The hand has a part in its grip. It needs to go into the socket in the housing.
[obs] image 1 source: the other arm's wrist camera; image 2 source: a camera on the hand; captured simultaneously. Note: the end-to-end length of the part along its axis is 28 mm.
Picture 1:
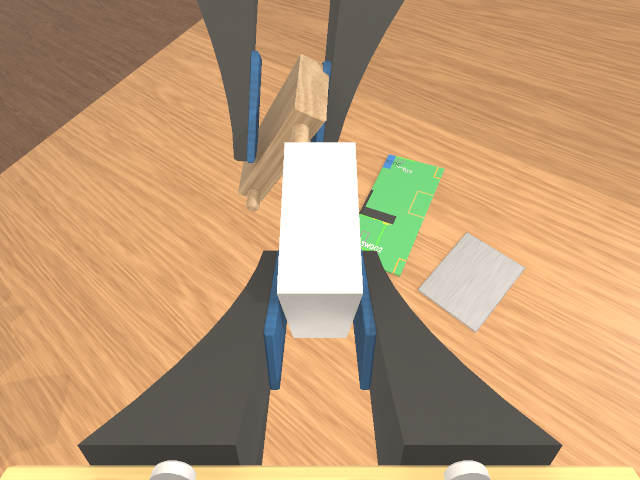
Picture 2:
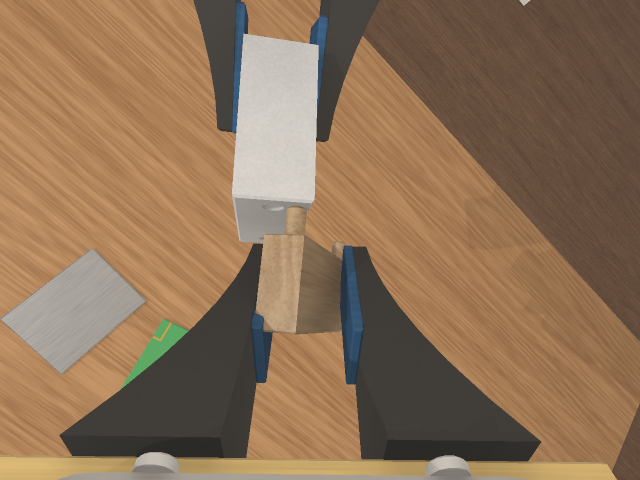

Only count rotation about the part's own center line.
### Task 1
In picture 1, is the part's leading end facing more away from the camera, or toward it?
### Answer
Toward
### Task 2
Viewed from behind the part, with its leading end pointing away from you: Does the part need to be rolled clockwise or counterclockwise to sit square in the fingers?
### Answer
Clockwise
